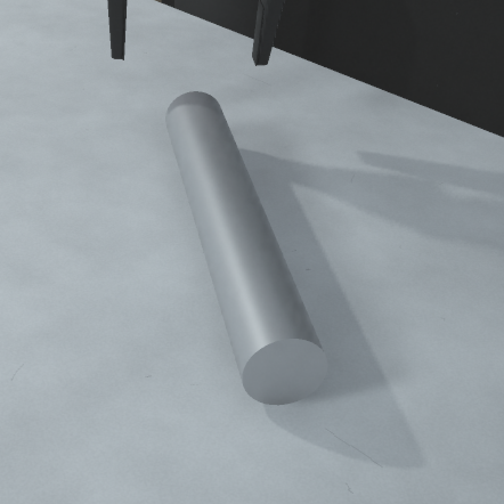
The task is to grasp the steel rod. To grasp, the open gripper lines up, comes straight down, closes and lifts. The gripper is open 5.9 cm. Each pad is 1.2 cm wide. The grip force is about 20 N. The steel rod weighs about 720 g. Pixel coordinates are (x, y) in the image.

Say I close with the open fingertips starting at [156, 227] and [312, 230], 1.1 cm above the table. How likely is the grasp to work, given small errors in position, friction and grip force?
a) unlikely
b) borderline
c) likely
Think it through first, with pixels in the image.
Way in: clear.
The fingers overlap it by 1.5 cm from their tips.
Width at the pads: 2.7 cm
Once gripped, the pads press on it head-on.
Weight: about 720 g
Center of mass: [229, 218], 0.4 cm horizontally from the middle of where it's gripped
The pads can hold that.
Answer: c
